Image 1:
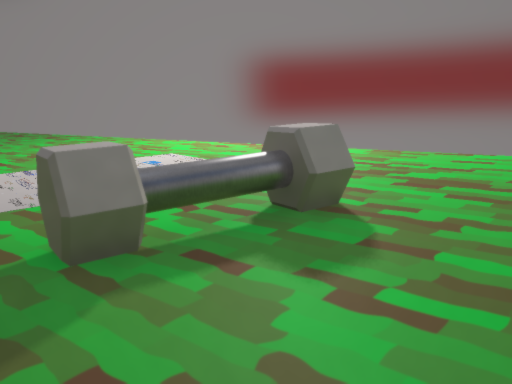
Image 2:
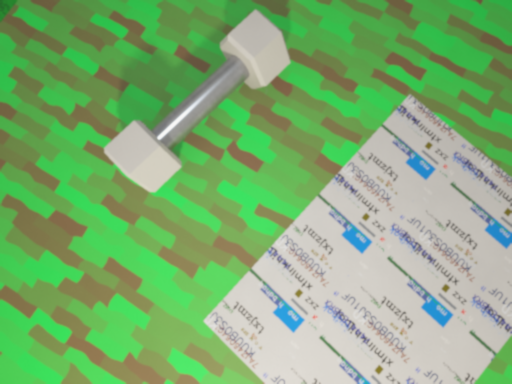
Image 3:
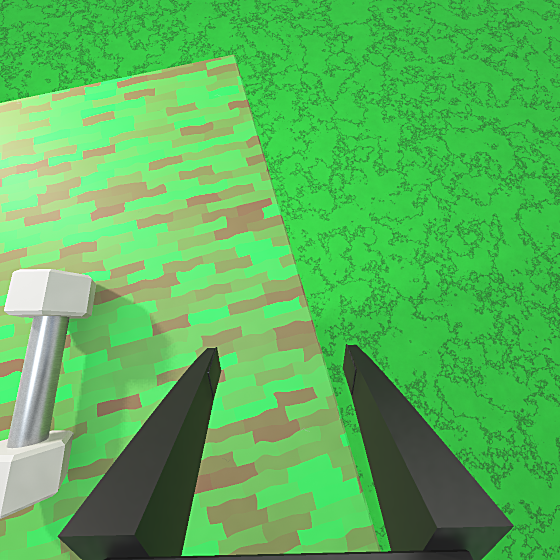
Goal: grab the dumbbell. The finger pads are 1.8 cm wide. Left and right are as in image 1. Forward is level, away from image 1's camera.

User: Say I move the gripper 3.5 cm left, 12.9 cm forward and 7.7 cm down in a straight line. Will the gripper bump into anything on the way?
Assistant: No.
